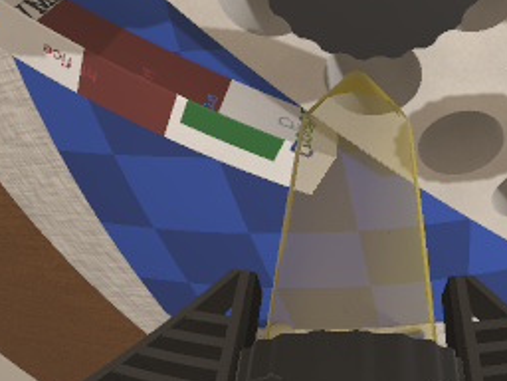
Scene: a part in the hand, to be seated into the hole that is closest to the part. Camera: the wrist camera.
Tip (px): (356, 80)
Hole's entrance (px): (372, 77)
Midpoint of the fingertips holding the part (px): (352, 287)
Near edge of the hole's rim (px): (373, 34)
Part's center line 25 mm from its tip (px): (355, 144)
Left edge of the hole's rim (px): (323, 77)
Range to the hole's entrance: 12.6 cm
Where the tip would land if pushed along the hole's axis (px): (356, 80)
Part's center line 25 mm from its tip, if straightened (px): (355, 144)
